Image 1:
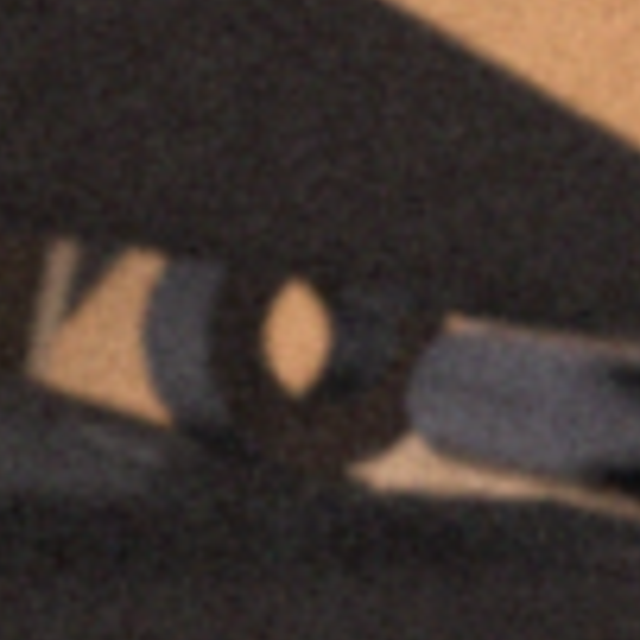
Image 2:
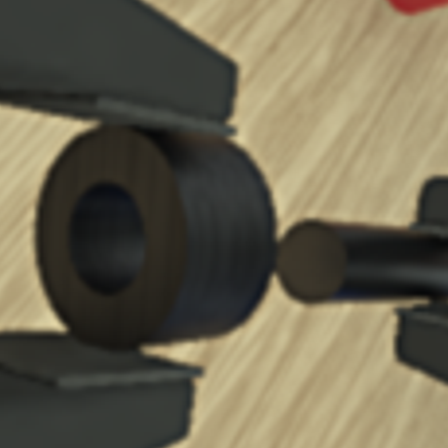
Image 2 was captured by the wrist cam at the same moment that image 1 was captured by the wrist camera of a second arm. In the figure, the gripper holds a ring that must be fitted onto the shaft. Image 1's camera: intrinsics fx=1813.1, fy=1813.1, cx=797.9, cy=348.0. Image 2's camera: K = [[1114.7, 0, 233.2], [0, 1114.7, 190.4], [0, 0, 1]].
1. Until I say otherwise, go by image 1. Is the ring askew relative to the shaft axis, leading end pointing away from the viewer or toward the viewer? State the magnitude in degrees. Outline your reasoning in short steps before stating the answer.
Leading end at (333, 337)
10 mm back along its center line: (274, 337)
If it were straight, that would be at (268, 327)
The difference has a component of 7.2 px away from the viewer
At about 12.46 px/mm, that's 7.2 / 12.46 = 0.6 mm
Its back end leans asin(0.6 / 10) = 3° that way, so its leading end points toward the viewer
So: Toward, 3°
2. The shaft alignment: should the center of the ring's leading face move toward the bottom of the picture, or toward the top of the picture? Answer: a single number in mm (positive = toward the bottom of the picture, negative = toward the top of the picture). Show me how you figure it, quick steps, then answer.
Leading end at (333, 337), shaft at (473, 396)
Gap along the axis ≈ 18.6 mm
Pushed straight on, it lands at (477, 361)
Its miss has a component of 35.1 px toward the top of the picture
Scale that way ≈ 15.89 px/mm
Offset = 35.1 / 15.89 = 2.2 mm
So: +2.2
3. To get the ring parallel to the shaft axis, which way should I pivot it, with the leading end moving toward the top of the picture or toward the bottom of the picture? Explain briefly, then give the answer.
Leading end at (333, 337)
10 mm back along its center line: (274, 337)
If it were straight, that would be at (268, 327)
The difference has a component of 9.0 px toward the bottom of the picture
At about 13.4 px/mm, that's 9.0 / 13.4 = 0.7 mm
Its back end leans asin(0.7 / 10) = 4° that way, so its leading end points toward the top of the picture
So: Down
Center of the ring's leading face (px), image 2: (200, 234)
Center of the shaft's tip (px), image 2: (309, 261)
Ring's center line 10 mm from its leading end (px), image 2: (118, 237)
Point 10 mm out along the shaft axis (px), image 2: (251, 260)
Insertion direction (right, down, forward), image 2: [0.61, 0.07, 0.79]
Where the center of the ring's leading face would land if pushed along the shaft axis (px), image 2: (313, 241)
